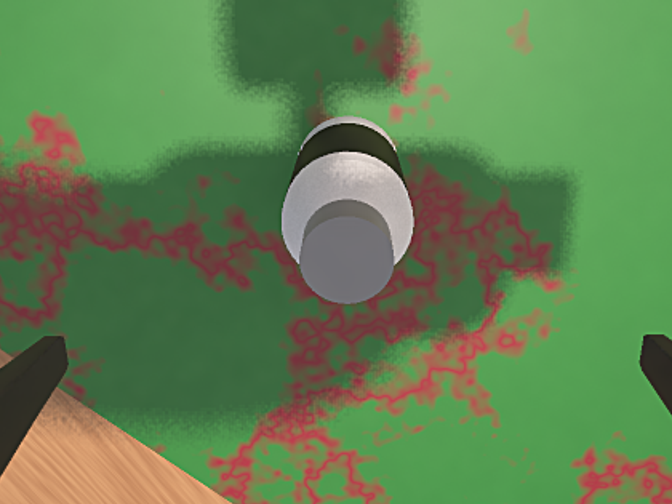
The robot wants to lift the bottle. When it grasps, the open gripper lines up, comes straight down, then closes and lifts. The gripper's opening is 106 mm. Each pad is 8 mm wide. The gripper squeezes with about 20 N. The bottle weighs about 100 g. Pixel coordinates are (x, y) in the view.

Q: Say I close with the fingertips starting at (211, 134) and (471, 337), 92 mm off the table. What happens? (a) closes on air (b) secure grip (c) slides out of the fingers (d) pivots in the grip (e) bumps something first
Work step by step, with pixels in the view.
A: Way in: clear.
The fingers overlap it by 13 mm from their tips.
Width at the pads: 27 mm
Once gripped, the pads press on it head-on.
Weight: about 100 g
Center of mass: (347, 198), 1 mm horizontally from the middle of where it's gripped
The pads can hold that.
Answer: b
